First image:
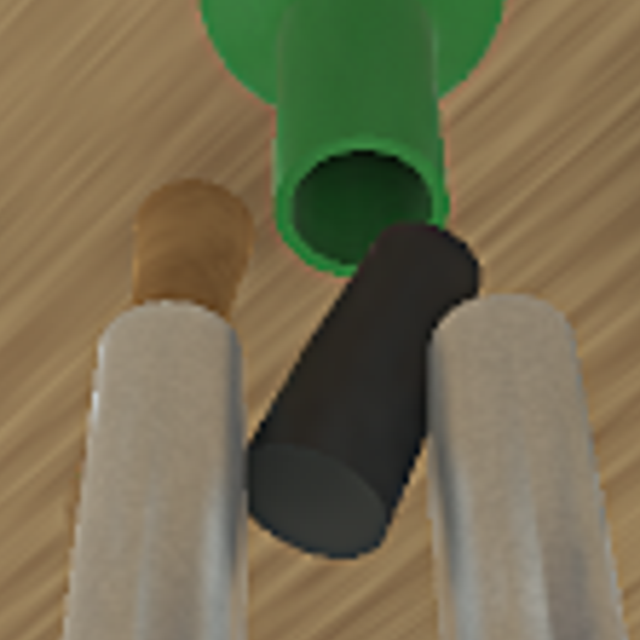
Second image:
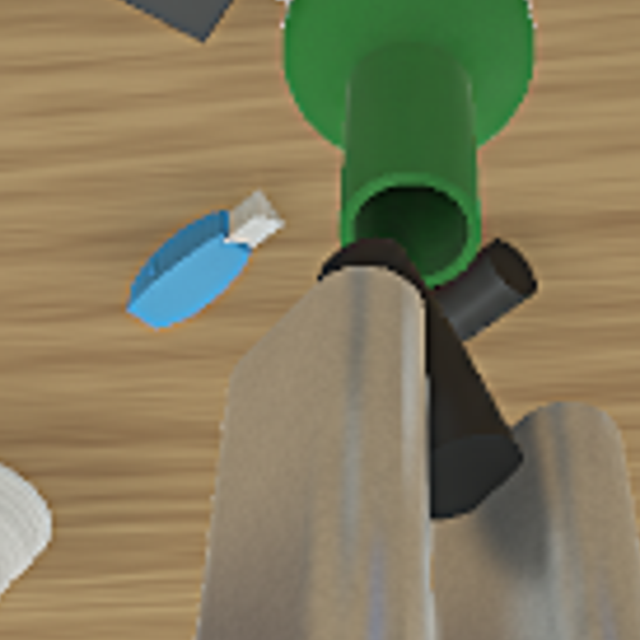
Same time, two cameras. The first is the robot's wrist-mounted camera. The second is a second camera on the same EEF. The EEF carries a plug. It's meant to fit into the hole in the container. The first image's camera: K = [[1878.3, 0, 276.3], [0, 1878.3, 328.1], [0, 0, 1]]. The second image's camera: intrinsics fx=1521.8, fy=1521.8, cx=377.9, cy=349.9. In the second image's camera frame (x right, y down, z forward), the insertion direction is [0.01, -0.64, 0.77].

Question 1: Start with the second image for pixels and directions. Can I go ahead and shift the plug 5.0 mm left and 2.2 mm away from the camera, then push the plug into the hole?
Not yet. That move goes the wrong way. Swing the plug's tail end 20° left and 10° towards the camera, pivoting on its tip. Shift the plug 5.0 mm right and 2.2 mm away from the camera. Then push it straight in.
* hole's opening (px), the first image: (361, 209)
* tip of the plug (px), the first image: (426, 265)
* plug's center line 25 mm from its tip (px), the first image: (322, 477)
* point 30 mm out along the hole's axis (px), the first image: (371, 438)
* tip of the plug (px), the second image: (362, 272)
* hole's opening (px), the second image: (410, 232)
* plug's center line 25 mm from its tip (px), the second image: (449, 456)
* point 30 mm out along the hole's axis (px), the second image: (412, 416)
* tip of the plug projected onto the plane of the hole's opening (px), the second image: (364, 215)
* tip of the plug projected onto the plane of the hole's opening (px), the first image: (420, 194)
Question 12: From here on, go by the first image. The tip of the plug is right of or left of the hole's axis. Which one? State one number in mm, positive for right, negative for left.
5.4
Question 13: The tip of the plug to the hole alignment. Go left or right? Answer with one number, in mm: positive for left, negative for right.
5.4
